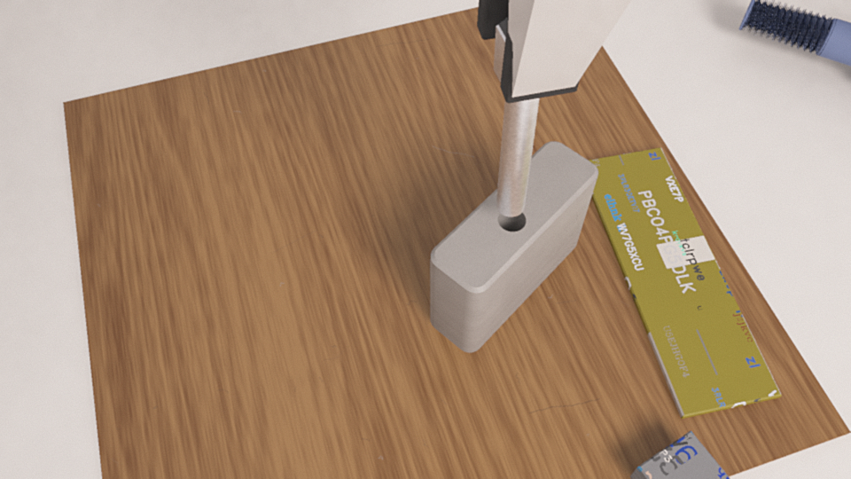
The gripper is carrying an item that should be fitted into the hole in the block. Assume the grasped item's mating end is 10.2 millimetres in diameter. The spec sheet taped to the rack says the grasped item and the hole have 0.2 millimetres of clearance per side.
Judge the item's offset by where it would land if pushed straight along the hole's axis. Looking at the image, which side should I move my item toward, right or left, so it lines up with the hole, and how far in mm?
Right, 1 mm

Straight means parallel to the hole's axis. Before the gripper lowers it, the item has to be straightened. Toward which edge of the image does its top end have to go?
Right

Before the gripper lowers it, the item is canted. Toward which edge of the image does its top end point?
Left

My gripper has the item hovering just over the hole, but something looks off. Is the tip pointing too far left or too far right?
Too far right.

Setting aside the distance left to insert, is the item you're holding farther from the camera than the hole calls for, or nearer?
Nearer

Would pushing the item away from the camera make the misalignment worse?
No

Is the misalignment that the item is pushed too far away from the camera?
No

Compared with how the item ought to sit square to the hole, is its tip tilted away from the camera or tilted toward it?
Toward it

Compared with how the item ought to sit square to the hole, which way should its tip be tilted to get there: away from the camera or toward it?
Away from the camera

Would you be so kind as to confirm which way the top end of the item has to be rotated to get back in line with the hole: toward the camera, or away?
Toward
